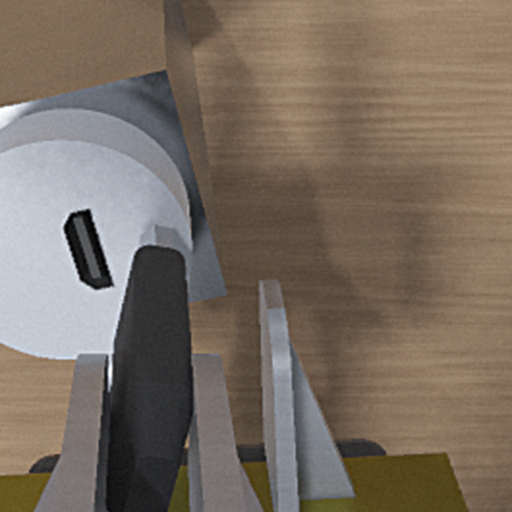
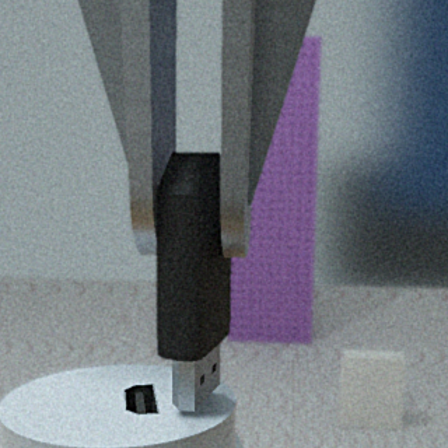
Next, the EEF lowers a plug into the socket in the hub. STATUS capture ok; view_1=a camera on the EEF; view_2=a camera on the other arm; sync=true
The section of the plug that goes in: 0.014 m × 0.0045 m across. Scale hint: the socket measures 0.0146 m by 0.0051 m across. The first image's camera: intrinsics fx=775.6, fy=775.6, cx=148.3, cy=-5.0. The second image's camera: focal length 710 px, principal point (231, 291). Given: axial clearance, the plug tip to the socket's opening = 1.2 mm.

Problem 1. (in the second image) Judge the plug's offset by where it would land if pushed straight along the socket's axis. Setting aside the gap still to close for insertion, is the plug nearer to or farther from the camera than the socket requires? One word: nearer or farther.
nearer
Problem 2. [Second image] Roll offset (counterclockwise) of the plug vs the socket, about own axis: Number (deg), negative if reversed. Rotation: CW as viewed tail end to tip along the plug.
-26
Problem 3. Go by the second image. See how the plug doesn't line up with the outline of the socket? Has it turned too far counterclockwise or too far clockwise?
clockwise
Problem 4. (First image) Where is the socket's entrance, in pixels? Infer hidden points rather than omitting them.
(86, 251)
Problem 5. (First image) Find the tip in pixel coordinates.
(148, 263)
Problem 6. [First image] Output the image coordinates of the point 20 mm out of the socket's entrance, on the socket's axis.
(74, 342)
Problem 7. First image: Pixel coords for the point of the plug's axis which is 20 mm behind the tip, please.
(148, 358)
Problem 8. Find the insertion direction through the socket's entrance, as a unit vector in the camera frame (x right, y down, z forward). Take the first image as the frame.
[0.00, -0.29, 0.96]
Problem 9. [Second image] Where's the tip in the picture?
(195, 396)
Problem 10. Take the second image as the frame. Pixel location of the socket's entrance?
(140, 399)
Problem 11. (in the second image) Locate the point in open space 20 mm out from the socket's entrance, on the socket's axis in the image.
(138, 284)
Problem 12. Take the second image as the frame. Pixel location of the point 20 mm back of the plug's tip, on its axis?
(195, 279)
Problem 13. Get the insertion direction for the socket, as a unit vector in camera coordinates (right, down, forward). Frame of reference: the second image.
[-0.01, 0.98, 0.20]
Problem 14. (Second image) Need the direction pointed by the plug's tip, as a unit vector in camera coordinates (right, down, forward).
[-0.01, 0.98, 0.20]
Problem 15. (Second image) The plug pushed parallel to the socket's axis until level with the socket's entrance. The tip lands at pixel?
(195, 403)
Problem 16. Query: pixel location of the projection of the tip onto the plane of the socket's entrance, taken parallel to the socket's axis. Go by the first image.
(148, 258)
